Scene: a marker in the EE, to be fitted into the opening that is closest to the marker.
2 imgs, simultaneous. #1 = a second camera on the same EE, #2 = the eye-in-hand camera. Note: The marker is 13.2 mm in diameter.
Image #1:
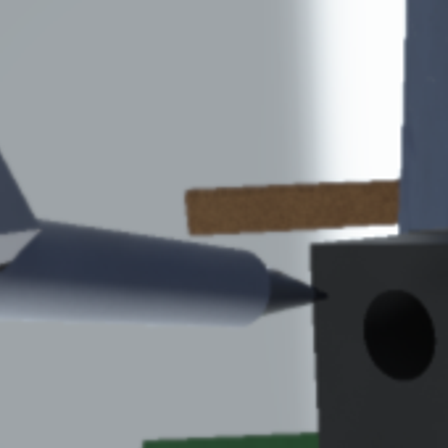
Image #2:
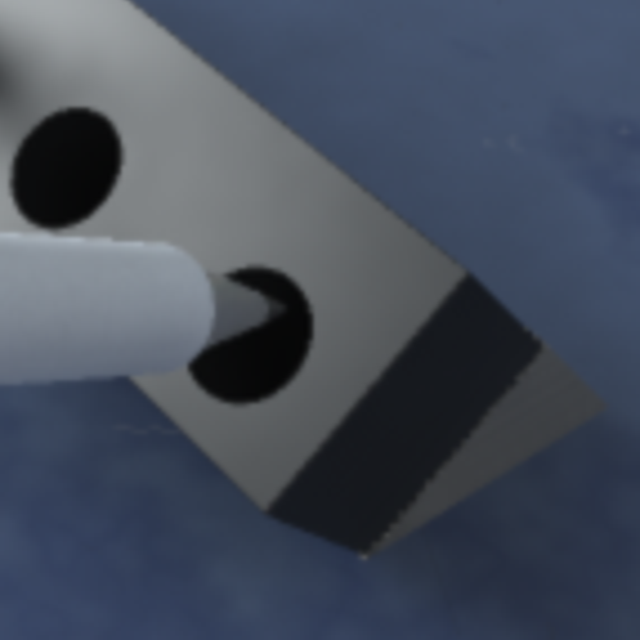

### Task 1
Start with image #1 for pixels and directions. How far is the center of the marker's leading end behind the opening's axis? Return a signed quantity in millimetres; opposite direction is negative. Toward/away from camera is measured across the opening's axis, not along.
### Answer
4.2
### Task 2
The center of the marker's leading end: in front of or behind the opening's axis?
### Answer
behind
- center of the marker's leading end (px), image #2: (279, 308)
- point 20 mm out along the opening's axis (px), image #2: (175, 289)
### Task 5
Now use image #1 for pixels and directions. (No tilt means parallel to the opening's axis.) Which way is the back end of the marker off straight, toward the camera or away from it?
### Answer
Toward the camera, by 15°.
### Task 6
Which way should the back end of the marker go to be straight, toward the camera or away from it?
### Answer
Away from the camera, by 15°.
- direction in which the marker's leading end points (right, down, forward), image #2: [0.44, 0.00, 0.90]
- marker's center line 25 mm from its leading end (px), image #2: (176, 308)
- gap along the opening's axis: 14.0 mm
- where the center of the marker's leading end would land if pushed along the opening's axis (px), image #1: (372, 288)
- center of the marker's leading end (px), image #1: (325, 296)
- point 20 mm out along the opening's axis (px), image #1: (329, 350)
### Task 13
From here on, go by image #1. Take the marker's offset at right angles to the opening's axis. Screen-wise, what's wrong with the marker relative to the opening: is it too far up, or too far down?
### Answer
It's too far up on the screen.
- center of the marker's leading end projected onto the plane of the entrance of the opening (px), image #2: (324, 340)
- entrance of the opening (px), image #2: (247, 334)
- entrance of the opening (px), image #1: (398, 335)
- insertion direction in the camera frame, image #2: [0.41, 0.28, 0.87]
